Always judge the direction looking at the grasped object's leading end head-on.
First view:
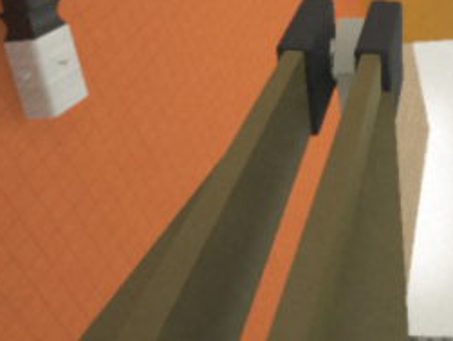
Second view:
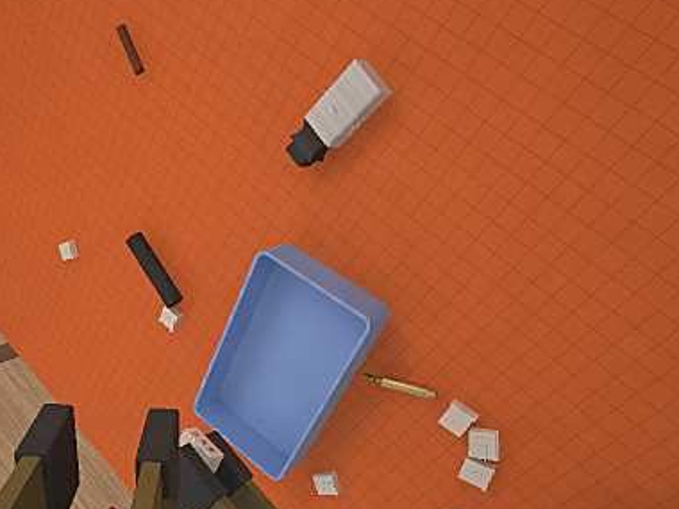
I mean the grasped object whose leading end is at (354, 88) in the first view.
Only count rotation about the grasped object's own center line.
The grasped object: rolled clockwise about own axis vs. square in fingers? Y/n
Yes

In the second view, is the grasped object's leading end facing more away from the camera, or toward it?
Toward

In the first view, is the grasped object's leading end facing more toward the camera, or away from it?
Away
